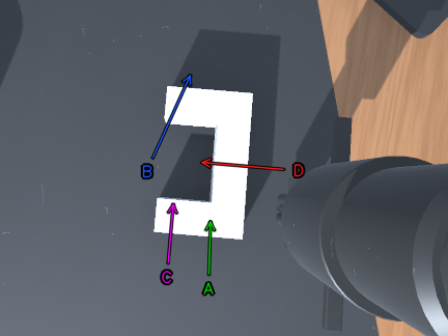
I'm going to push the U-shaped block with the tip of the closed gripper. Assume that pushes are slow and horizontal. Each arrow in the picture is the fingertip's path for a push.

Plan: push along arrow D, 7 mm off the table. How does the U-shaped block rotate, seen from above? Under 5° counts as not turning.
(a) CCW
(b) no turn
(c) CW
b
